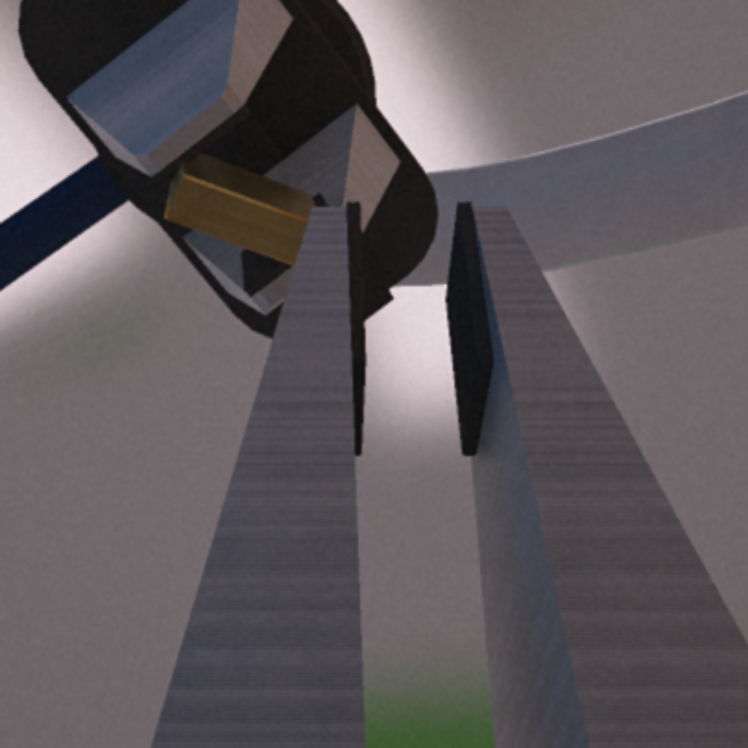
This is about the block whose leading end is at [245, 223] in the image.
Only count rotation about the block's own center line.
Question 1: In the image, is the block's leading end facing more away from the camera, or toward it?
Toward
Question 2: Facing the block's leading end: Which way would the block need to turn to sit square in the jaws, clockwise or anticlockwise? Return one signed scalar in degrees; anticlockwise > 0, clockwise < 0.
-31
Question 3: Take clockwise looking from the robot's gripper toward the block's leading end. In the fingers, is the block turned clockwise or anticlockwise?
Clockwise
